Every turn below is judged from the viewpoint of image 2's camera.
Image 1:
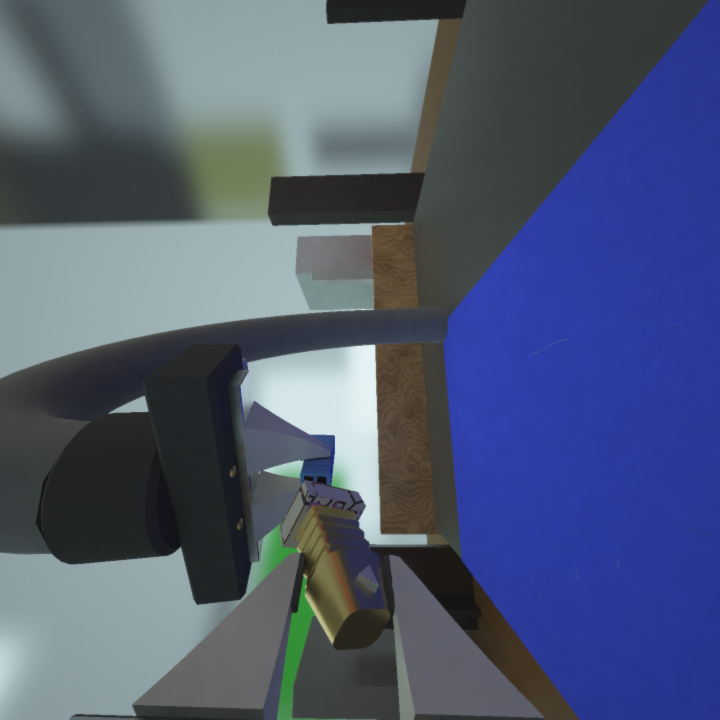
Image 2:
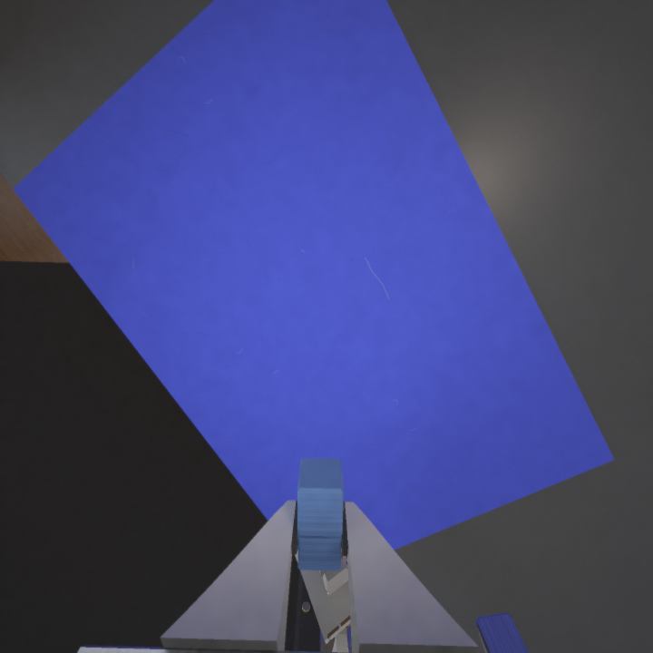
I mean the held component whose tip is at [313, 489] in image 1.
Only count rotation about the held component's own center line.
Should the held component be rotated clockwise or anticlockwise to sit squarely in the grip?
Clockwise
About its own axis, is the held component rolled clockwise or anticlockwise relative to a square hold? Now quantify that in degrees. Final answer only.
Anticlockwise, 27°
